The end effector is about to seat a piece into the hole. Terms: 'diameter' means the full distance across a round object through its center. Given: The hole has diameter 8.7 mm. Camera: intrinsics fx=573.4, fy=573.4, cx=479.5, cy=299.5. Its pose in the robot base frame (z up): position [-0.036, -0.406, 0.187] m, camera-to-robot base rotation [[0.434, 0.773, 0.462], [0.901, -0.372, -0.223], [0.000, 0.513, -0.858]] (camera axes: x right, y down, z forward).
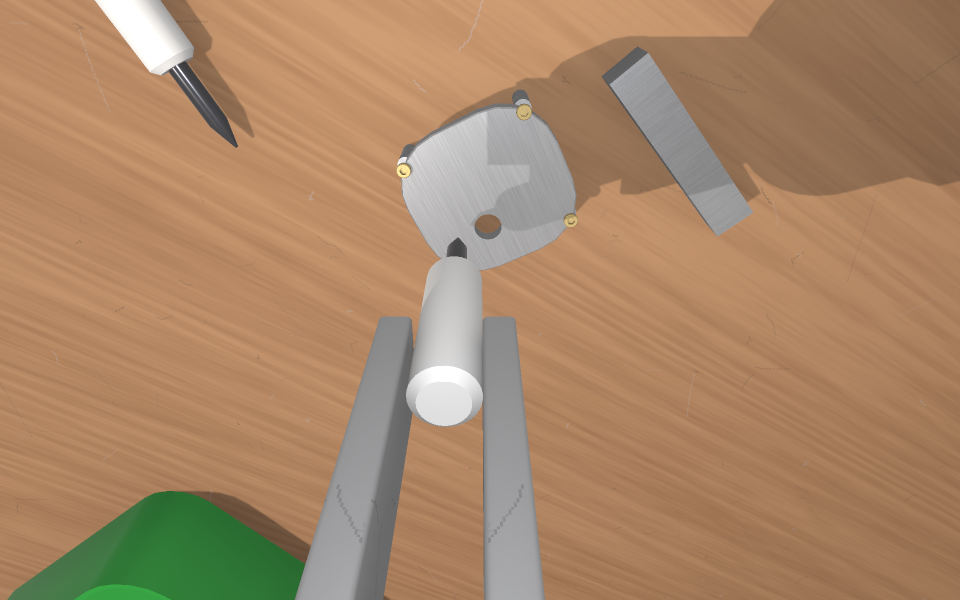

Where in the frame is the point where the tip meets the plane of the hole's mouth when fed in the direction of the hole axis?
[459, 227]
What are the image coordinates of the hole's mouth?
[488, 227]
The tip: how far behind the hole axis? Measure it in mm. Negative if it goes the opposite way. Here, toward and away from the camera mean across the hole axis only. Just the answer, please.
0.5
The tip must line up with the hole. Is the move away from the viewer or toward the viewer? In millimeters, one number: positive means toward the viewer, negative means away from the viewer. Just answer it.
0.5
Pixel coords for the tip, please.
[458, 238]
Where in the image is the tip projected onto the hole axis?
[488, 238]
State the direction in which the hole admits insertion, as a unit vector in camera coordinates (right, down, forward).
[0.00, -0.51, 0.86]
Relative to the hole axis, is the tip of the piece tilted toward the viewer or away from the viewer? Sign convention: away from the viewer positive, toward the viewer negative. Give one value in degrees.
2
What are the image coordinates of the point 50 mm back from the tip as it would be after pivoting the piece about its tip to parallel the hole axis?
[451, 330]
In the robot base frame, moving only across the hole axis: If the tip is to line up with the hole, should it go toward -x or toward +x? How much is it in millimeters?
+x, 3.8 mm
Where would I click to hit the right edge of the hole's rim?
[501, 227]
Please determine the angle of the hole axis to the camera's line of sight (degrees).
24°
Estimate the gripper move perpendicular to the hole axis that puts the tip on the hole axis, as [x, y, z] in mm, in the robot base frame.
[3.8, 8.4, 0.0]
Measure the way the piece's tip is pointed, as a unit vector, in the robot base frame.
[0.03, -0.02, -1.00]
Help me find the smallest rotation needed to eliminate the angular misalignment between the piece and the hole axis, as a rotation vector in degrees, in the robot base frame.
[1, 2, 0]
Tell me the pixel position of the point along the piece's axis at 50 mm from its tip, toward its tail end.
[450, 323]
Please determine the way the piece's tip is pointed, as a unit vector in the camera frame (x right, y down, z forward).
[0.00, -0.48, 0.88]
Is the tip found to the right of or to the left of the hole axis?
Left
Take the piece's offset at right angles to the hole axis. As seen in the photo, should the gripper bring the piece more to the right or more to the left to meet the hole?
It should bring it more to the right.
